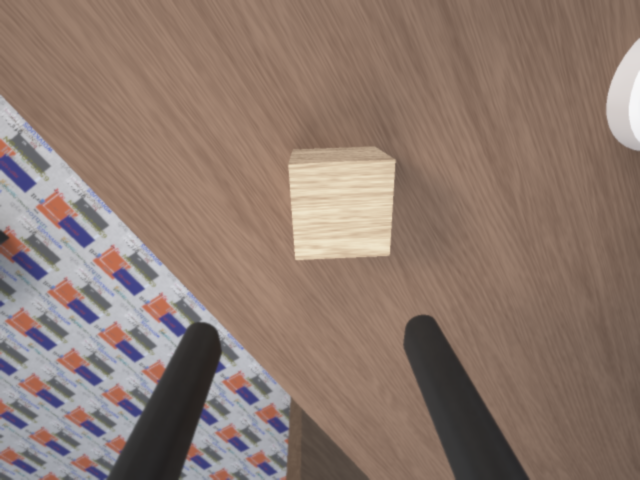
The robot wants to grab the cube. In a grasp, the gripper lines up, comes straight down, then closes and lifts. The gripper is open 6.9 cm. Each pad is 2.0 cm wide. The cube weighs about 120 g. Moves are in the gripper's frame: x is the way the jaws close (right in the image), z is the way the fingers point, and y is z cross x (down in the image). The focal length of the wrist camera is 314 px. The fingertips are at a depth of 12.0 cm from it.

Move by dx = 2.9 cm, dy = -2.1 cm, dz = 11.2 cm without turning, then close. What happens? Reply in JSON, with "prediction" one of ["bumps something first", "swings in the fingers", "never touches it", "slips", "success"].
{"prediction": "bumps something first"}
